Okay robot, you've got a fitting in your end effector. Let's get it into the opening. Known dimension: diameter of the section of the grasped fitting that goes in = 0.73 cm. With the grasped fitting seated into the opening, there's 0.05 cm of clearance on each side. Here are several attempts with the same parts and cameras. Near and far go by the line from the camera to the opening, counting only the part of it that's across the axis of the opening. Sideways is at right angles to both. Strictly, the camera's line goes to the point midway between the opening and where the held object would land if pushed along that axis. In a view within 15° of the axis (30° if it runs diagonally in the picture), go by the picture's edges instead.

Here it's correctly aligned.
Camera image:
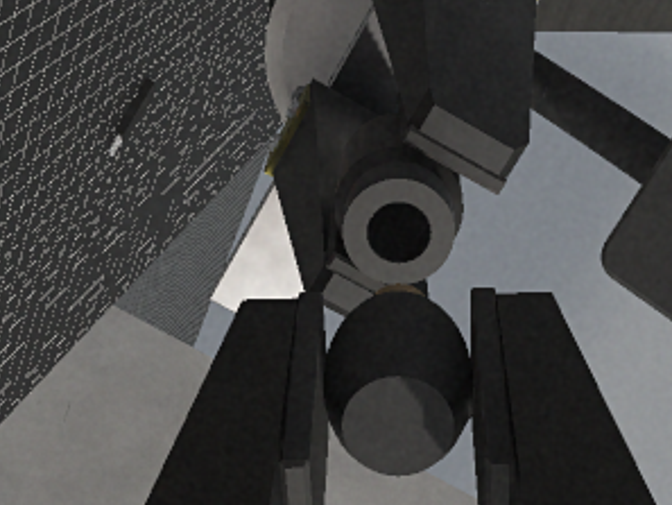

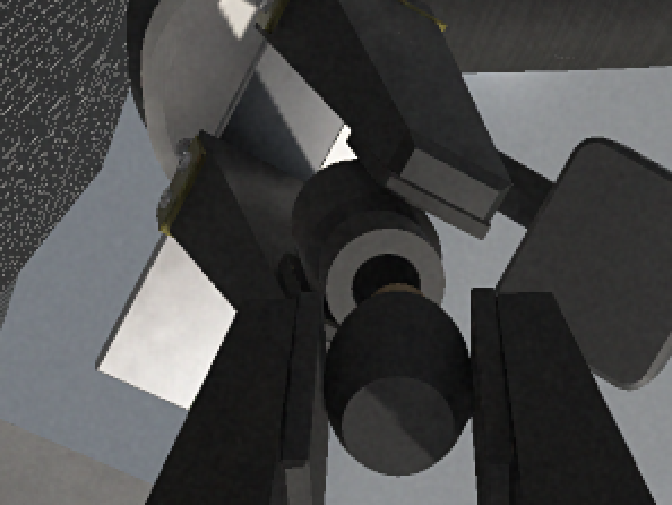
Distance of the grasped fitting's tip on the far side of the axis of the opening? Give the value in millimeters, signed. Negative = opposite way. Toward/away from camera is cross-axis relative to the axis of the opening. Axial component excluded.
-1.3
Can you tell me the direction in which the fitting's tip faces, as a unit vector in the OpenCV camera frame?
[0.02, -0.39, 0.92]
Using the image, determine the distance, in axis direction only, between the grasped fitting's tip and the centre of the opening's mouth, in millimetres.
11.9 mm

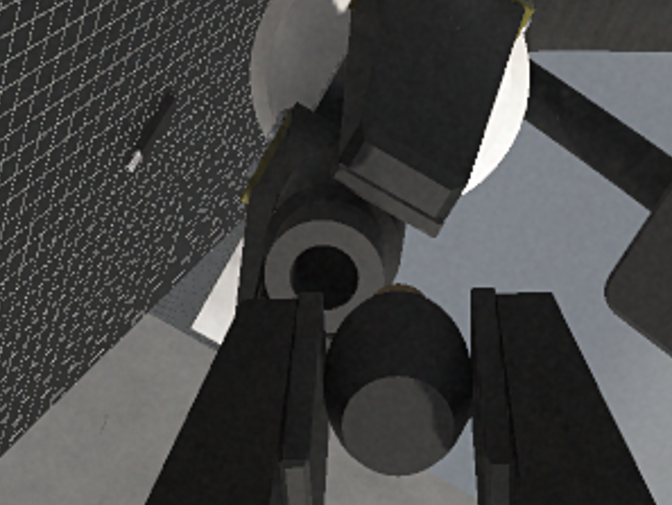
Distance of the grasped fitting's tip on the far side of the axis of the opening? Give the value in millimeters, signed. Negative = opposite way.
-2.6
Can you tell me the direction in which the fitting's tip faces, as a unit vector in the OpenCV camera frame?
[0.02, -0.39, 0.92]
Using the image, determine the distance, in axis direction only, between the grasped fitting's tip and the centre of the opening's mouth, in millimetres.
12.0 mm

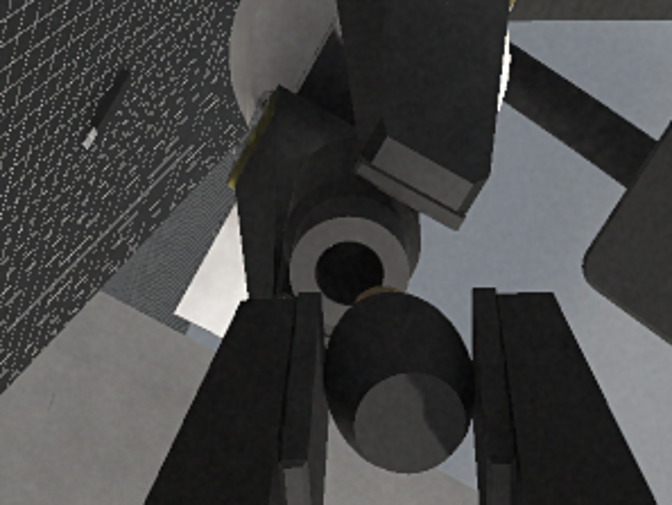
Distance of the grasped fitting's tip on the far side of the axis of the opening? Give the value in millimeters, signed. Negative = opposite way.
-0.6
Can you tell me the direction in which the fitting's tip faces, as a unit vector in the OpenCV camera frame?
[-0.08, -0.36, 0.93]
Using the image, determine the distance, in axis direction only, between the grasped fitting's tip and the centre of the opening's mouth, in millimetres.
13.2 mm

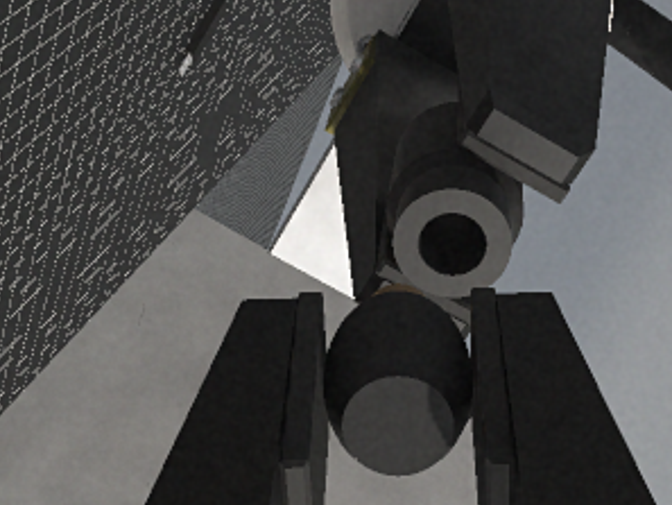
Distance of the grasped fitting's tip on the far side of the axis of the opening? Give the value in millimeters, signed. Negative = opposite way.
1.3
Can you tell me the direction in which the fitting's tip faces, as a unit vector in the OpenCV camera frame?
[0.02, -0.39, 0.92]
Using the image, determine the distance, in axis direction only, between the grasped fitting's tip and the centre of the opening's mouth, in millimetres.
16.7 mm

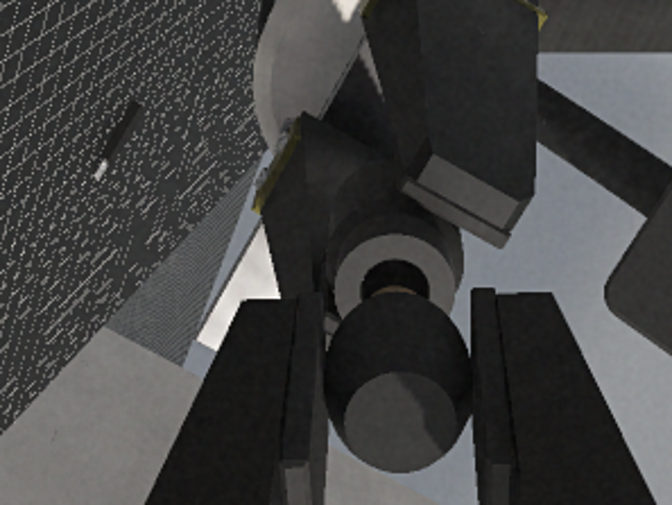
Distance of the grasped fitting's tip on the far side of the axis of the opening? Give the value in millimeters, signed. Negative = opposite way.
-1.5
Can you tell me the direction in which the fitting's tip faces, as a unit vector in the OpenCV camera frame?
[0.00, -0.36, 0.93]
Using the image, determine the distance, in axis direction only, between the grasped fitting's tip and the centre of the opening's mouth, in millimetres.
11.2 mm
